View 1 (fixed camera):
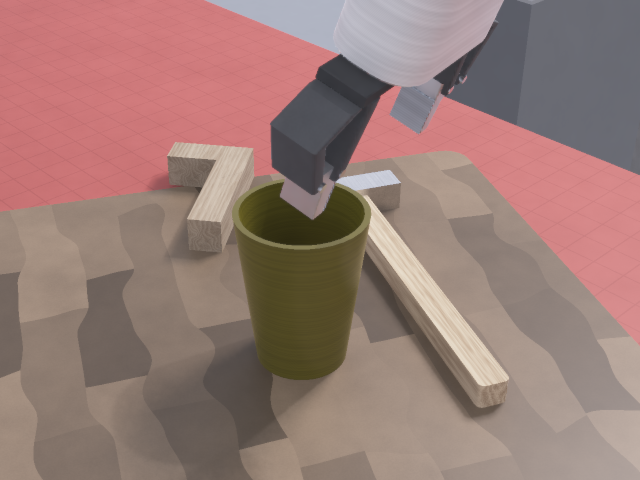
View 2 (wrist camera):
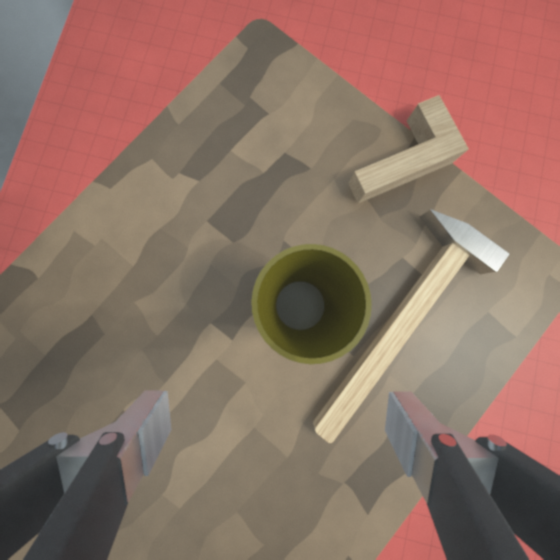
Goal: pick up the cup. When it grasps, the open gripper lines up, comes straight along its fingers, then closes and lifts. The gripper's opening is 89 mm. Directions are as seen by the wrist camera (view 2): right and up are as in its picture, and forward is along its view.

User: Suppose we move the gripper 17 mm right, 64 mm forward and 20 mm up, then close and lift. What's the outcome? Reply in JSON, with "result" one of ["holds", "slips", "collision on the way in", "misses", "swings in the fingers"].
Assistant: {"result": "holds"}

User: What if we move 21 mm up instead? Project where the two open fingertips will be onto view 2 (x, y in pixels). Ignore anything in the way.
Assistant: [169, 360] and [386, 361]

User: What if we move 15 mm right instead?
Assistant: [205, 410] and [422, 411]

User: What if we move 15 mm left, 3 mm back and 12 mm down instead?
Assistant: [130, 444] and [353, 445]

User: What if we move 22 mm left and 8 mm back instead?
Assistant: [104, 420] and [337, 421]
